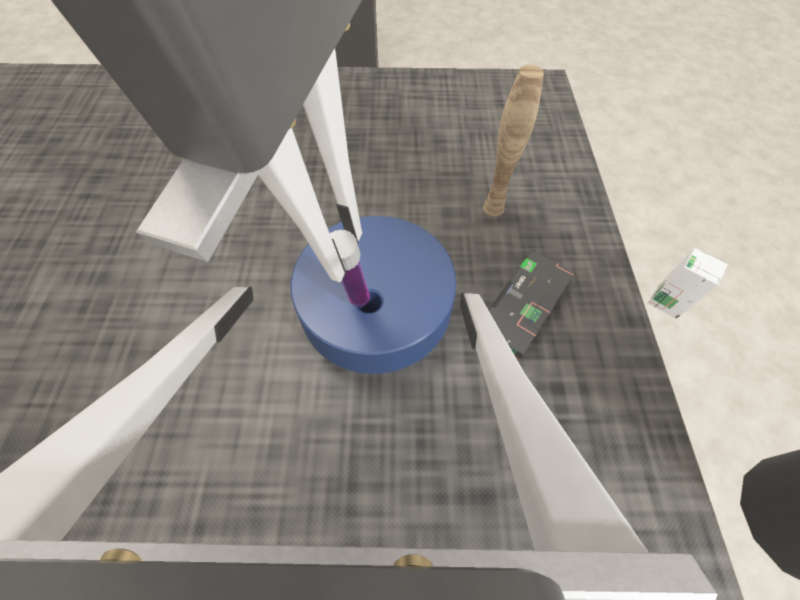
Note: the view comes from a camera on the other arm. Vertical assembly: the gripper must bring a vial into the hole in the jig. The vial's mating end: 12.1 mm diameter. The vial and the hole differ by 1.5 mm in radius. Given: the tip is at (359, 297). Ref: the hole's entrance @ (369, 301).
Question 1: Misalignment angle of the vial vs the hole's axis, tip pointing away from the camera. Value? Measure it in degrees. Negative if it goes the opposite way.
7.9
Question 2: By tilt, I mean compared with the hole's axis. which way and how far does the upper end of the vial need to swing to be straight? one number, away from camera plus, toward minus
+7.9°
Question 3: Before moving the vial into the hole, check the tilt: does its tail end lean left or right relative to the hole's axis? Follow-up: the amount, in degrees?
Left, 4.5°
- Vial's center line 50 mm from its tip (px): (344, 257)
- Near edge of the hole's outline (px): (370, 311)
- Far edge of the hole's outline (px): (367, 290)
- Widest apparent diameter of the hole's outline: 25 px
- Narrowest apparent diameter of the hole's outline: 22 px
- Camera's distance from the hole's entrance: 25.4 cm
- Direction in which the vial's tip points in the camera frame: [0.04, 0.38, 0.92]
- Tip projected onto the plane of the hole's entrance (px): (360, 302)
